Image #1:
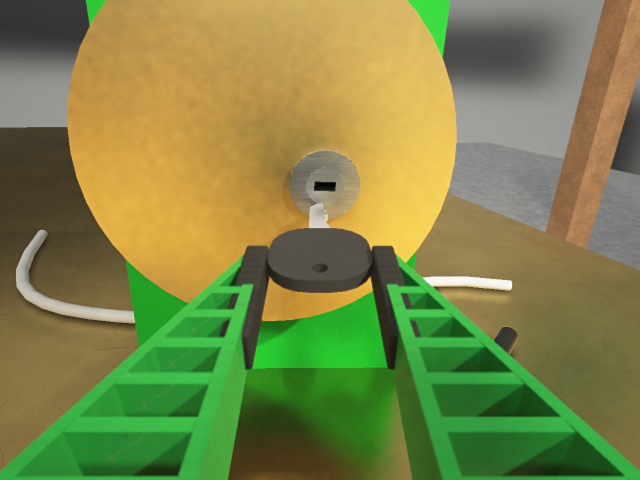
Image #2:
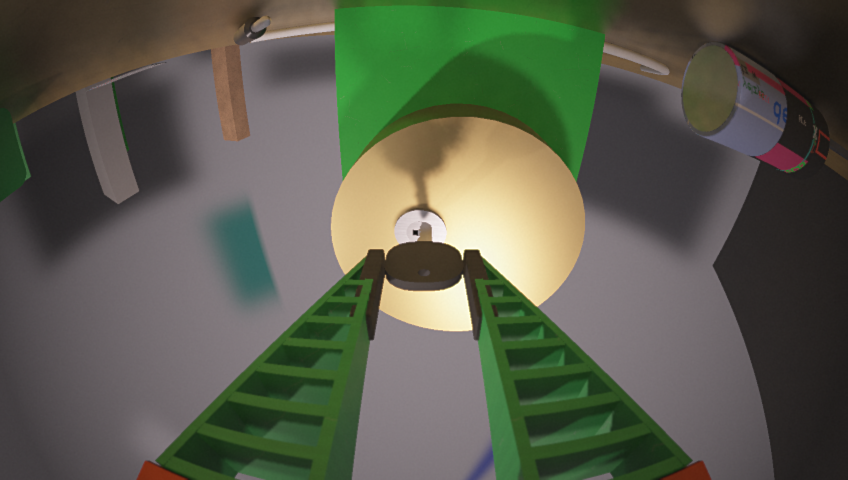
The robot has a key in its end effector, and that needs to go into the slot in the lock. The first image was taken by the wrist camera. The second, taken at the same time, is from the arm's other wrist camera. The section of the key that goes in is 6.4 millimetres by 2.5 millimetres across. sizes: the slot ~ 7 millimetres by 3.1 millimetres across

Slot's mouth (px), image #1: [325, 186]
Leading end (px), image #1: [320, 207]
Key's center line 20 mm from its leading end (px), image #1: [320, 236]
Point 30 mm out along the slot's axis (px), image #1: [332, 216]
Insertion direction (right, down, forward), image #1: [-0.05, -0.38, 0.93]
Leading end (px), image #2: [423, 224]
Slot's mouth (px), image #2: [420, 232]
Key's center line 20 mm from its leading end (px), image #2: [423, 247]
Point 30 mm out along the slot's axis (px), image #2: [415, 277]
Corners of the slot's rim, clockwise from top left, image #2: [412, 229], [428, 230], [428, 236], [412, 235]
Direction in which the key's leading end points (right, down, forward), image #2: [0.00, -0.48, 0.87]
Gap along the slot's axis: 2.7 mm
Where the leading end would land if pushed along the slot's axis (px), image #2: [424, 221]
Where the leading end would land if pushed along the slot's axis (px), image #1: [319, 204]
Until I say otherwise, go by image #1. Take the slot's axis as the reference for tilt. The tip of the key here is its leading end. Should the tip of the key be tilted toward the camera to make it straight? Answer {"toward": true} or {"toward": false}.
{"toward": false}
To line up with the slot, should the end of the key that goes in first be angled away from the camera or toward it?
away
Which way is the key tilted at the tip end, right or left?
Right
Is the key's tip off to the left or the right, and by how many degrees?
The right, 4°
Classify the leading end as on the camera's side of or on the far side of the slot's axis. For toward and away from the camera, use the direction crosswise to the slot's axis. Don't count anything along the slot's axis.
Far side
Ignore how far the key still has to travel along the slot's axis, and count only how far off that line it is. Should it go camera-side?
Yes.
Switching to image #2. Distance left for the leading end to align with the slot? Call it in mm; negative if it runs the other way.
1.2
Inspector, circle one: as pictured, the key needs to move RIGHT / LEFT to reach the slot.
Left
